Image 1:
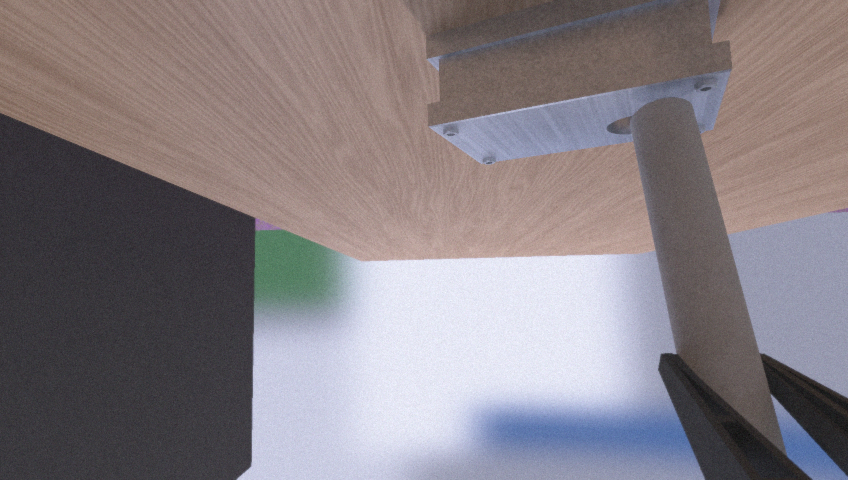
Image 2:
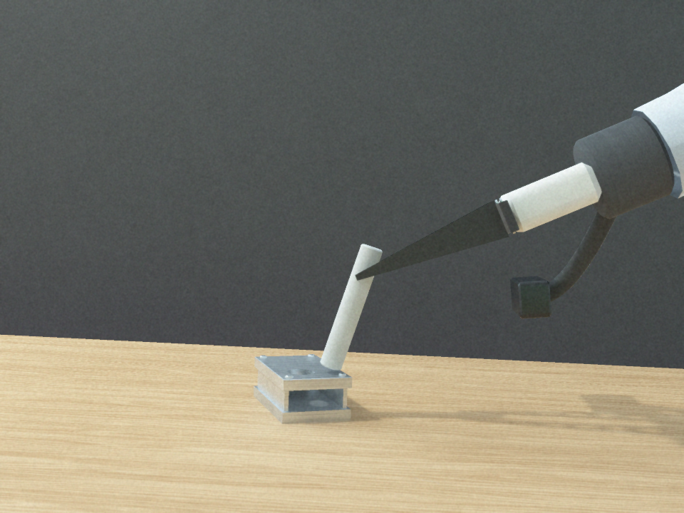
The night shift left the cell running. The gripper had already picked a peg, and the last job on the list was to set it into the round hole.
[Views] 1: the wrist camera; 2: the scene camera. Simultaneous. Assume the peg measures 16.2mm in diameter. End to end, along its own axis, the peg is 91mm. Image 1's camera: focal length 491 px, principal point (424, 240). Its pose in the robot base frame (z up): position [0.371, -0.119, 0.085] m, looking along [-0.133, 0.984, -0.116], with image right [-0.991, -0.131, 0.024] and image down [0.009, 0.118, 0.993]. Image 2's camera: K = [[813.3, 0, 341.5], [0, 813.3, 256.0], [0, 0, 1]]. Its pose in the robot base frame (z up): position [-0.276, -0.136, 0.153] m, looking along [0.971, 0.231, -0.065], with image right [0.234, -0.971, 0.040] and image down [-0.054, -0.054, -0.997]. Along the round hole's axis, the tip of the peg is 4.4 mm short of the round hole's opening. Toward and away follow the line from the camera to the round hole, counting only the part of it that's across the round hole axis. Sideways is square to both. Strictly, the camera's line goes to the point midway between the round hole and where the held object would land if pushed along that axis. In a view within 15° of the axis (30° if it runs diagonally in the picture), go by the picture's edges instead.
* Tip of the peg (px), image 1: (660, 113)
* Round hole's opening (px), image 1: (638, 124)
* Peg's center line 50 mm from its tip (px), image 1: (700, 283)
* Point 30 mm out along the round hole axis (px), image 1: (645, 216)
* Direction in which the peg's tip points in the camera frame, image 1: [0.00, -0.92, 0.40]
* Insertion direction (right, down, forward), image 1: [-0.02, -0.99, 0.12]
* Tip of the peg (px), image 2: (330, 366)
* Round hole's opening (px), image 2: (300, 371)
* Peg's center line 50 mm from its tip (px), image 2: (353, 301)
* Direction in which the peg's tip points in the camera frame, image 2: [-0.33, 0.94, 0.07]
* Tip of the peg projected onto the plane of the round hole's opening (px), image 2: (330, 372)
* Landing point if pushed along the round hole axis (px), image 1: (658, 98)
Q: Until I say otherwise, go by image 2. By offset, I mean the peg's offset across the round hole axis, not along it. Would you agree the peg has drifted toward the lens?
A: No
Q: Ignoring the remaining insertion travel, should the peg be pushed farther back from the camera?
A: No.
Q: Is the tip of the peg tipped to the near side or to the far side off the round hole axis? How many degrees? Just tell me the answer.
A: Far side, 0.9 degrees
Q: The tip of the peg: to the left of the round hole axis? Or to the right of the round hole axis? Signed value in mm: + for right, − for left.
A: 21
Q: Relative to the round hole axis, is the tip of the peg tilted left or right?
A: Left
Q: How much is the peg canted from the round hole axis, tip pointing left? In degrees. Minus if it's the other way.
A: 16.9
